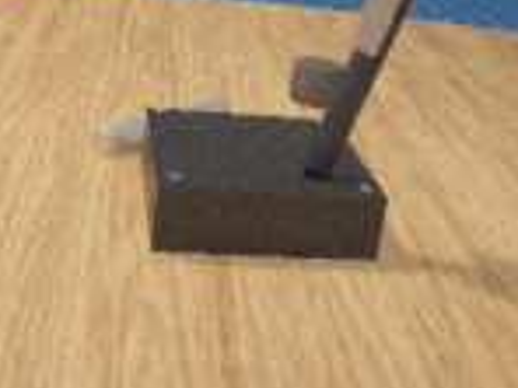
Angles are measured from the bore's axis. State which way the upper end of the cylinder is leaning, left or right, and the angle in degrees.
Right, 16.0 degrees
